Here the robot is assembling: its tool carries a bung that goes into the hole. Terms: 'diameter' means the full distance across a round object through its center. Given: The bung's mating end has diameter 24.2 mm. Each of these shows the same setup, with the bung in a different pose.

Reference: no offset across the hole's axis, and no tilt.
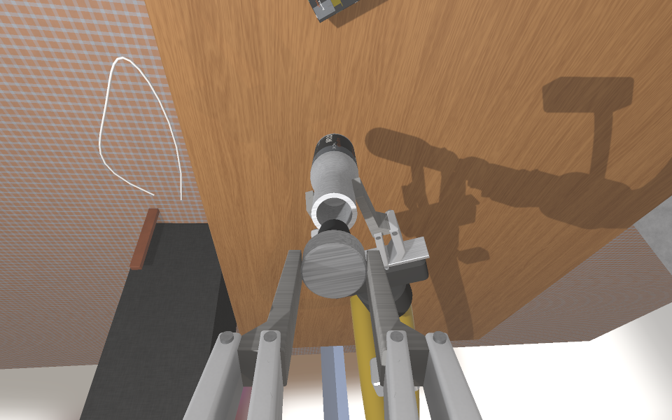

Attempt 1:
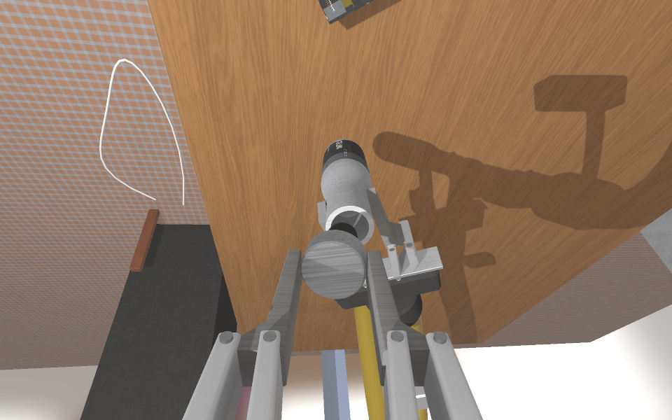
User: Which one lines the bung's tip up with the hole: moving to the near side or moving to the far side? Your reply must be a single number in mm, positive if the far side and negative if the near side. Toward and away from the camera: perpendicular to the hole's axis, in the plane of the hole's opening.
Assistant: +0.4

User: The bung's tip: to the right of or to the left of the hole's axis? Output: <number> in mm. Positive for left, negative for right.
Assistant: +5.0

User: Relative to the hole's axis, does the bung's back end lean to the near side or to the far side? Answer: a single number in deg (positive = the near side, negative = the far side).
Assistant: +4

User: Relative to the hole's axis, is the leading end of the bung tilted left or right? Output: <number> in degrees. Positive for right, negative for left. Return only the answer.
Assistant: +8
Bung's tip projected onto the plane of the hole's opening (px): (342, 227)
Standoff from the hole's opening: 11.2 mm

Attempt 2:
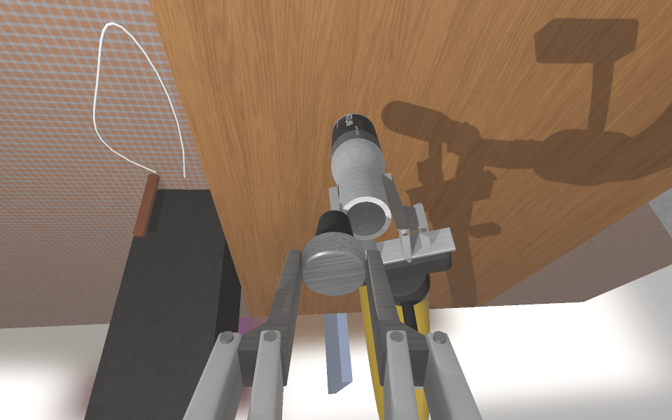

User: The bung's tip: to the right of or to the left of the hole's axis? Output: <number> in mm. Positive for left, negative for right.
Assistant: +19.0

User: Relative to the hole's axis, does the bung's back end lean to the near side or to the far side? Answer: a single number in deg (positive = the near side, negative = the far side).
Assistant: -6

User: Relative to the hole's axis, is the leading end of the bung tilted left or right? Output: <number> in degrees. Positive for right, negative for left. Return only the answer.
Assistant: +1
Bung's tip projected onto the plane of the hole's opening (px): (334, 220)
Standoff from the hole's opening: 2.6 mm

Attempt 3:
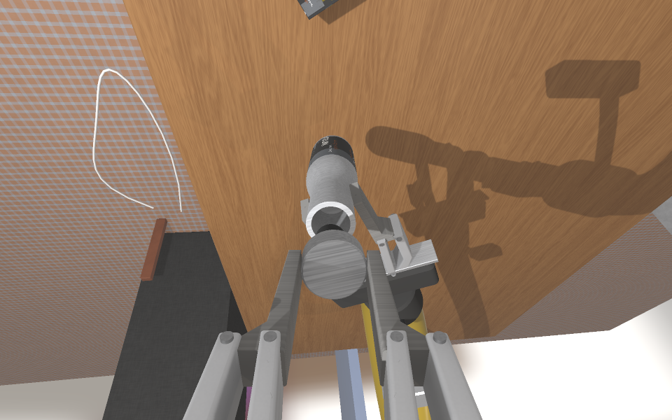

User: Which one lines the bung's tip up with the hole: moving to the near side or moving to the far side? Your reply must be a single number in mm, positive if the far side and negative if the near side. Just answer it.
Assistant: -6.0

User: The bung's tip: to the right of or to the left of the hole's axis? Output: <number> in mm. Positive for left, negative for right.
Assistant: 0.0

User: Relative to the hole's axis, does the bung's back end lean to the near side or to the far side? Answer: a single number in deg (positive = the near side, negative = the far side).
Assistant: +6

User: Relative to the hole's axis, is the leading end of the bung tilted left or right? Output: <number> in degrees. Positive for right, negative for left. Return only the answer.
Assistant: -3
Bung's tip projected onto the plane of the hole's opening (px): (330, 232)
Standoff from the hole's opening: 7.1 mm

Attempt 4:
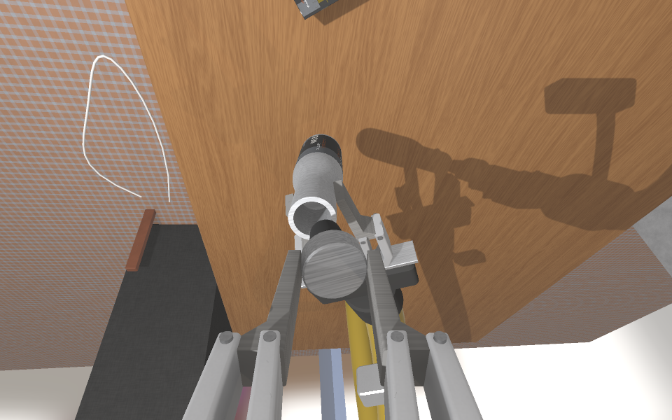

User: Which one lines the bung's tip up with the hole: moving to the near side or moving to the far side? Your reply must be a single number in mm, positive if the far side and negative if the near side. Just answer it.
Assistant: -1.3

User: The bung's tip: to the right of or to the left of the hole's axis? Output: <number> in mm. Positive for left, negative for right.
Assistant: -9.0

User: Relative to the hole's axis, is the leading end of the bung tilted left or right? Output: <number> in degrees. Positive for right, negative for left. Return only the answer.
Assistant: -9
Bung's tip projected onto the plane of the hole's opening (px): (325, 222)
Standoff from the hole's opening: 15.1 mm

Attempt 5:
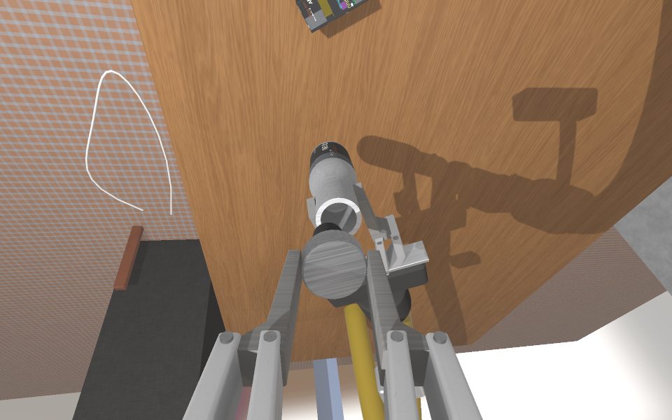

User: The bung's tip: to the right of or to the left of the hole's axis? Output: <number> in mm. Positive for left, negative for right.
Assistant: +8.2

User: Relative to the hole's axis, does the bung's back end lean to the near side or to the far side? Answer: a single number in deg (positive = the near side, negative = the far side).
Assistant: +2

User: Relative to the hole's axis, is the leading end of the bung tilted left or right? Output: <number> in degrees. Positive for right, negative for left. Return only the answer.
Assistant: -3
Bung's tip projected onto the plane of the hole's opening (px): (326, 220)
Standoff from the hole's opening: 23.6 mm

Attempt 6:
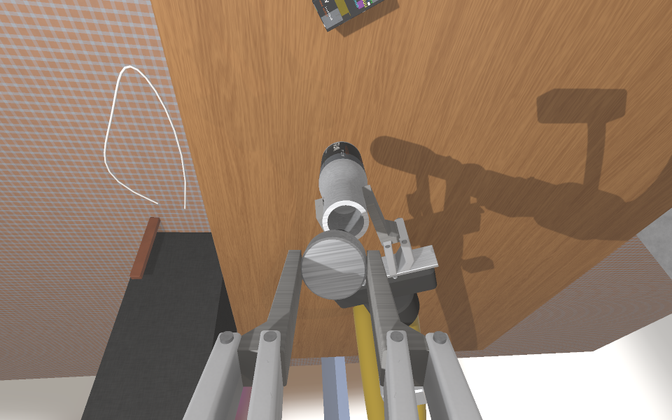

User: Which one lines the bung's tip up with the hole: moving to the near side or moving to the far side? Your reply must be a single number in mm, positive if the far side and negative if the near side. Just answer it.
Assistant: -4.5

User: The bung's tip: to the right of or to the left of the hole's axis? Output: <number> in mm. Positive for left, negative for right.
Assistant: +4.9

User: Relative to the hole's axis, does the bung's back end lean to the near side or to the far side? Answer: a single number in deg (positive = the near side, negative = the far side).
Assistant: +11

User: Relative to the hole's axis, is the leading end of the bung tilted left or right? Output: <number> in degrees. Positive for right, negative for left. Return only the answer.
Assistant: +4
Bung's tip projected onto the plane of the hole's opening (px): (338, 228)
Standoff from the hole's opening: 21.6 mm

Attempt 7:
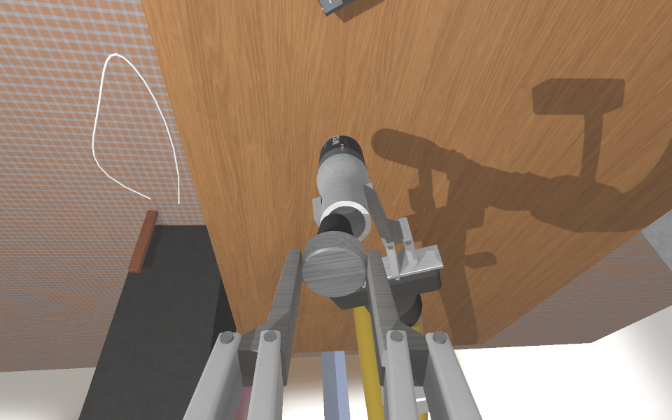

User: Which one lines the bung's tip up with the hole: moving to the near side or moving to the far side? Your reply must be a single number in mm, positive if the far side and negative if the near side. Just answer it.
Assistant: +0.3

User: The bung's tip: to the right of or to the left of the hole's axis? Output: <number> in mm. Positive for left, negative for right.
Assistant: +6.3

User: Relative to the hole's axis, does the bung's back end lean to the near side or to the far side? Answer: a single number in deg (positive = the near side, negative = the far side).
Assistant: -8

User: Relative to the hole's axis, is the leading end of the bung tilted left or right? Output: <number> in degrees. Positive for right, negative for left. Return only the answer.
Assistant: +1
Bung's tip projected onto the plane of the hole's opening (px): (335, 224)
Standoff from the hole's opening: 3.4 mm
